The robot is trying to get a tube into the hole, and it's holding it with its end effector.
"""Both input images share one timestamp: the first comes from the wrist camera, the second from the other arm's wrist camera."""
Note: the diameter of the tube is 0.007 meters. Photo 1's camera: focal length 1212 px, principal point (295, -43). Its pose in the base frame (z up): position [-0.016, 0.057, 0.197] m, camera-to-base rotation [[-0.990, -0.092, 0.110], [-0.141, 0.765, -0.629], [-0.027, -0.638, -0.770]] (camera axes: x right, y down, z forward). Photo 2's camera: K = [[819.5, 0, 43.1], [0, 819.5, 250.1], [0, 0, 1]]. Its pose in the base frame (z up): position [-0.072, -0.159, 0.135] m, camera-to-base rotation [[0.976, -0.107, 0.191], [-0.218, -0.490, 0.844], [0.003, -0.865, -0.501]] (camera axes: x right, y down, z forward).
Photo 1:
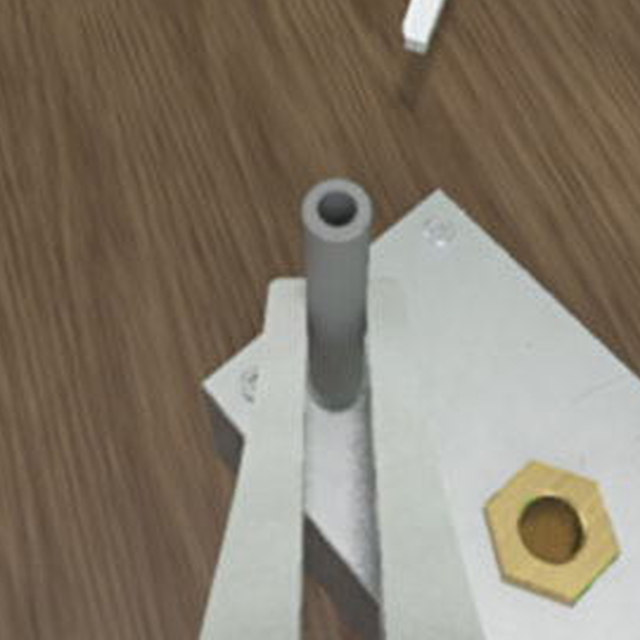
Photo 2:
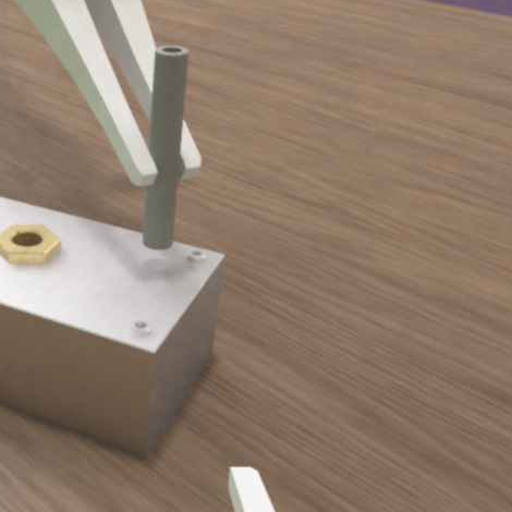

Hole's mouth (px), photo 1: (552, 526)
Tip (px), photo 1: (336, 373)
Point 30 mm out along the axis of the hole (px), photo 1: (592, 446)
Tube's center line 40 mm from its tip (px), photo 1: (337, 233)
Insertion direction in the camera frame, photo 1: [0.03, 0.64, 0.77]
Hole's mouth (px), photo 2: (27, 237)
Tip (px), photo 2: (157, 242)
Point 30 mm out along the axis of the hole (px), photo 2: (26, 122)
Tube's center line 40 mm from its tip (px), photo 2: (170, 76)
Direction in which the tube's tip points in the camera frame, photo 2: [0.00, 0.87, 0.49]
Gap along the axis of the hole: 3.1 mm
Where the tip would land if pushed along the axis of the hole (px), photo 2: (156, 254)
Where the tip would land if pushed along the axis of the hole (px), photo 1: (336, 382)
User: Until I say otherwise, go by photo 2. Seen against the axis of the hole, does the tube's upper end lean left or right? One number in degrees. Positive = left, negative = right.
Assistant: 0
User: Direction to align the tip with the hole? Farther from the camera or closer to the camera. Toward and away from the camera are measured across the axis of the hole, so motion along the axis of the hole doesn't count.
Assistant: Farther
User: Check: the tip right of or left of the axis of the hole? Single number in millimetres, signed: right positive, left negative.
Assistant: +31.1
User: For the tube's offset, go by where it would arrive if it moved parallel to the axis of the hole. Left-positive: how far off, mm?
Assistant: -31.1 mm
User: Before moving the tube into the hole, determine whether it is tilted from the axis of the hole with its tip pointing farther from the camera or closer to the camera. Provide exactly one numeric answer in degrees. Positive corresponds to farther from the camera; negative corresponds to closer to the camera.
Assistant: 0
